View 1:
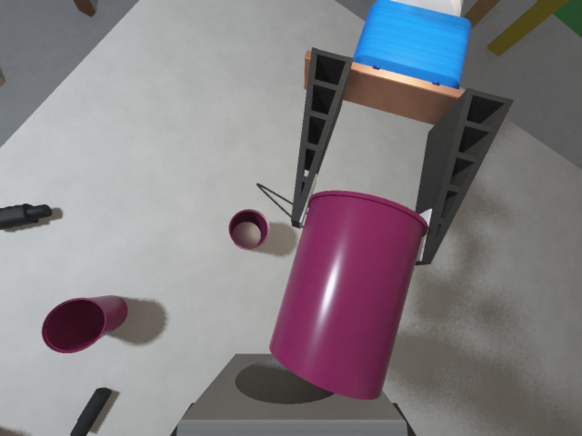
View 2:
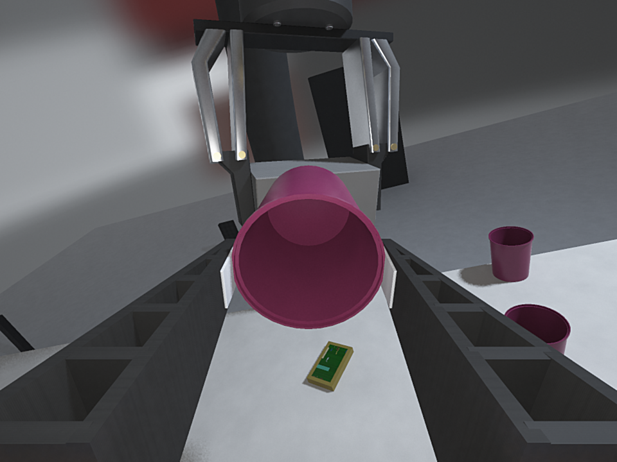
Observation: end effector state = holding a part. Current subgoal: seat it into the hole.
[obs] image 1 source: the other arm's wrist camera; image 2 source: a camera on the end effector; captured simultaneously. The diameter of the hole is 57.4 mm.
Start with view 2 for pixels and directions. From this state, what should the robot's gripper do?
Tilt the part's rear end 18 degrees right, pivoting on its leading end. Move the part 15.3 mm right and 22.6 mm down in the image. Then push it straight in.
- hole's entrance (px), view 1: x=290, y=375
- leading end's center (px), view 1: x=322, y=363
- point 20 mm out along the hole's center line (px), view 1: x=290, y=334
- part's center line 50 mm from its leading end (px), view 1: x=351, y=258
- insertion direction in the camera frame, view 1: [0.00, 0.97, -0.24]
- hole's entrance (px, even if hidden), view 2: x=323, y=231
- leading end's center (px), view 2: x=308, y=208
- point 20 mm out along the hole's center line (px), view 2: x=335, y=243
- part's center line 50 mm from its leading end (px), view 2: x=308, y=243
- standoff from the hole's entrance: 13.0 mm
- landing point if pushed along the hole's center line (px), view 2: x=302, y=201
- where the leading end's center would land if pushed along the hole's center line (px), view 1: x=323, y=396
